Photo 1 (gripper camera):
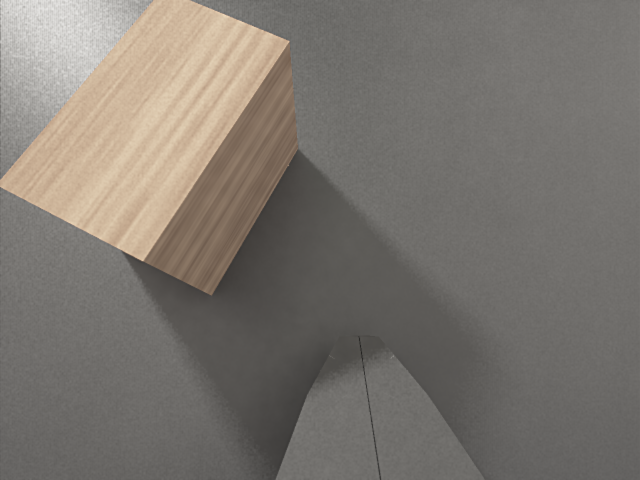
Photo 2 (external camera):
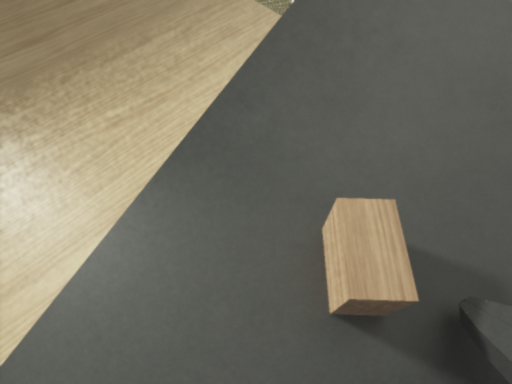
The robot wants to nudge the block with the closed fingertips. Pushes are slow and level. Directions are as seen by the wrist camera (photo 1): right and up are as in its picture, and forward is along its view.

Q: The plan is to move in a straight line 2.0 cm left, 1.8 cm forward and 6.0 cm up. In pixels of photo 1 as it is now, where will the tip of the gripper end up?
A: (281, 121)

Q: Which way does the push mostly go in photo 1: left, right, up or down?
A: up

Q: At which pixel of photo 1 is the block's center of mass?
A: (190, 161)

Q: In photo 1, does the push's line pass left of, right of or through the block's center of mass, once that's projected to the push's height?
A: Right of it

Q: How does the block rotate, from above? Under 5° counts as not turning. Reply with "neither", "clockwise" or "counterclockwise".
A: counterclockwise
